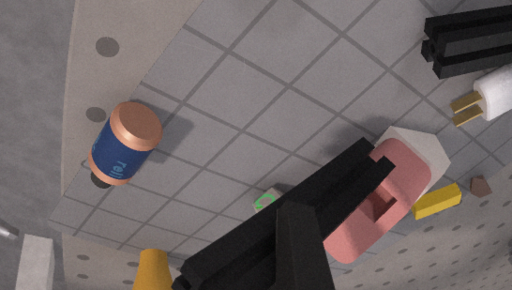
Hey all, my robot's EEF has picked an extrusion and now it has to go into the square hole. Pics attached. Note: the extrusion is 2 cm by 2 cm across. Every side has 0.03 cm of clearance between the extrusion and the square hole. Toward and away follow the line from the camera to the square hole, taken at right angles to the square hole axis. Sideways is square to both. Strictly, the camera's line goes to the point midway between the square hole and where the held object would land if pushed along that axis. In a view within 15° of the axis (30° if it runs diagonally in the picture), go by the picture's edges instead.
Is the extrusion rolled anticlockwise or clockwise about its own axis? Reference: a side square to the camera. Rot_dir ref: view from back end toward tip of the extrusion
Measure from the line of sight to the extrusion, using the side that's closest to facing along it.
Anticlockwise
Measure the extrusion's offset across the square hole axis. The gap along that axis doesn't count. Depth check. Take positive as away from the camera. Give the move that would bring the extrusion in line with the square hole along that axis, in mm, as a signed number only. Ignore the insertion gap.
+20
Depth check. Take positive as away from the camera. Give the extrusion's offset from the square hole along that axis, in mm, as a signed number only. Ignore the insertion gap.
-20
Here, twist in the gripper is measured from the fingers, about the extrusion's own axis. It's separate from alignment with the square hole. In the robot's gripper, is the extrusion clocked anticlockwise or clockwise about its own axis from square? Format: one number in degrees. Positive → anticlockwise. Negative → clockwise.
0
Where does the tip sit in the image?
(367, 165)
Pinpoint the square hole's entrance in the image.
(371, 198)
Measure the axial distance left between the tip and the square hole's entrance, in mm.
10 mm
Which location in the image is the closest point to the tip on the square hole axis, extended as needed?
(362, 207)
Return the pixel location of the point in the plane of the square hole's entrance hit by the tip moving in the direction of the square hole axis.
(376, 157)
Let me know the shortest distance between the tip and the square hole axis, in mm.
24 mm
